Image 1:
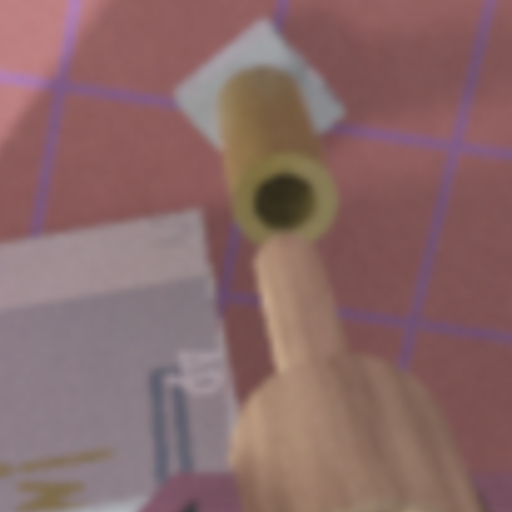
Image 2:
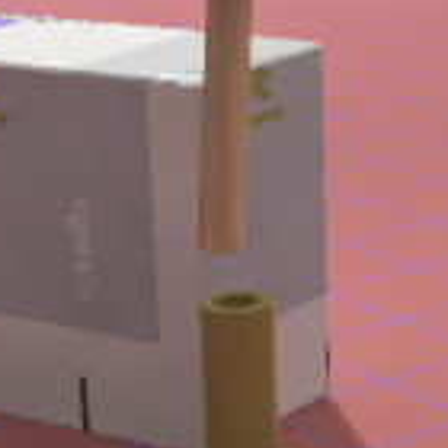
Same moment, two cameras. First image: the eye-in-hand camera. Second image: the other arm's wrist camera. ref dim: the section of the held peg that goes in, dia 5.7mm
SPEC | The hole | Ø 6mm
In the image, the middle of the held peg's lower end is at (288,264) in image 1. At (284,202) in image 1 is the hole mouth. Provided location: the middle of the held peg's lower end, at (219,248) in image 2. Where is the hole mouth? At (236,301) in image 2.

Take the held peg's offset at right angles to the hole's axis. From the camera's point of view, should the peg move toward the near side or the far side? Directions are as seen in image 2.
Toward the near side.
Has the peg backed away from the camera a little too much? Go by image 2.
Yes
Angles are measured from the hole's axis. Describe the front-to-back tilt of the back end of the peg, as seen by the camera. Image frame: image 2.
Leaning toward the camera
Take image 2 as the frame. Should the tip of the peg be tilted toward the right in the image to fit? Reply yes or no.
yes
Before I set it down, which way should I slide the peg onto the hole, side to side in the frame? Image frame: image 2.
Right
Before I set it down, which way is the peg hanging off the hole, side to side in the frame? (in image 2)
Left
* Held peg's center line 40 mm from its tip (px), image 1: (347,482)
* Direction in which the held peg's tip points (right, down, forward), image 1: [0.00, -0.18, 0.98]
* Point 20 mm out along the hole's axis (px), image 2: (230,147)
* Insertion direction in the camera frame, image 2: [0.03, 0.93, 0.37]
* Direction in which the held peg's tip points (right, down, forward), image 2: [-0.05, 0.90, 0.43]
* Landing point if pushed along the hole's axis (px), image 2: (221,296)
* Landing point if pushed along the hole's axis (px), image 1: (280,232)
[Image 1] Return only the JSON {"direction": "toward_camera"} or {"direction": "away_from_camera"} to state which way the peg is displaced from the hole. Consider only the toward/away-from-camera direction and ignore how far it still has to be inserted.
{"direction": "away_from_camera"}
